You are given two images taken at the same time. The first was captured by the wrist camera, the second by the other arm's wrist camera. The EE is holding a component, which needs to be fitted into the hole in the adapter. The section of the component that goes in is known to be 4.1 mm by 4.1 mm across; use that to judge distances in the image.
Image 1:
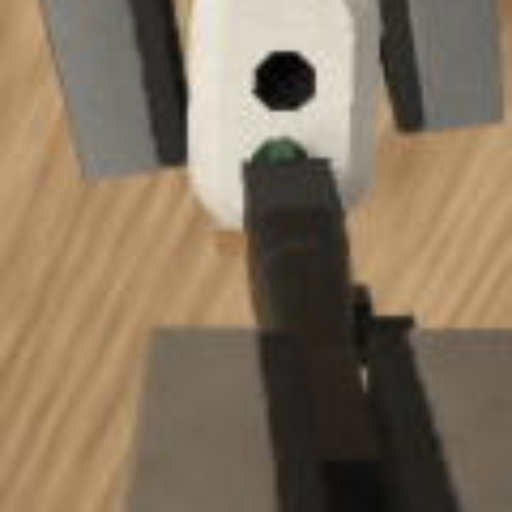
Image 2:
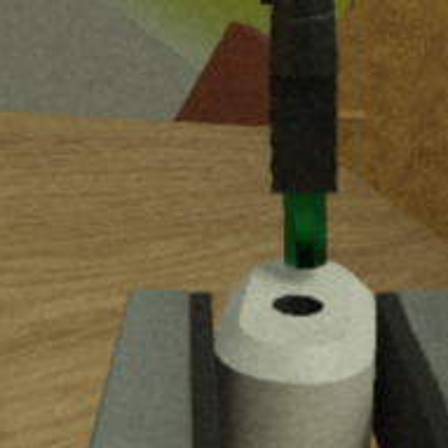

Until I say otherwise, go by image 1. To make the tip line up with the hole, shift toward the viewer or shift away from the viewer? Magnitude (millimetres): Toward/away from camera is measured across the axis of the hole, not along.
Toward, 5.5 mm
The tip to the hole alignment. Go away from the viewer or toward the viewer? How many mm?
Toward, 5.5 mm
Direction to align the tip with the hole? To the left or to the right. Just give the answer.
Right
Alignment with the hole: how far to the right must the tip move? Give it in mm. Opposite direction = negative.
0.9
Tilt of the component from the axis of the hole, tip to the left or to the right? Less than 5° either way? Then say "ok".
ok
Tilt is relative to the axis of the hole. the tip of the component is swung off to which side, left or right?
left
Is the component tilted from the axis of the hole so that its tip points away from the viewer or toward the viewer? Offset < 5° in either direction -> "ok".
ok
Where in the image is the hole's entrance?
(284, 82)
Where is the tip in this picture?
(279, 162)
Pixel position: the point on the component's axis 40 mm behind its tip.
(327, 419)
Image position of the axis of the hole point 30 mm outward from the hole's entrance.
(302, 255)
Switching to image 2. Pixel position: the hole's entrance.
(297, 305)
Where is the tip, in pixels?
(305, 261)
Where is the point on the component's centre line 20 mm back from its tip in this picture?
(303, 59)
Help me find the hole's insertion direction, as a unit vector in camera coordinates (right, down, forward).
[0.00, 0.98, 0.21]
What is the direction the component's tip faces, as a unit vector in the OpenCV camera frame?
[0.04, 0.97, 0.24]
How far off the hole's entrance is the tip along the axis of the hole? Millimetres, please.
2.1 mm
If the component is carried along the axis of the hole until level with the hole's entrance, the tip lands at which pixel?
(305, 281)
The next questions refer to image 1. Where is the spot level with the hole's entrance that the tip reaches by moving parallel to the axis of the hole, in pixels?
(278, 152)
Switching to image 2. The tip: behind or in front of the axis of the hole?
Behind
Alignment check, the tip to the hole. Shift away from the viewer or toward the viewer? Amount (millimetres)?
Toward, 5.5 mm
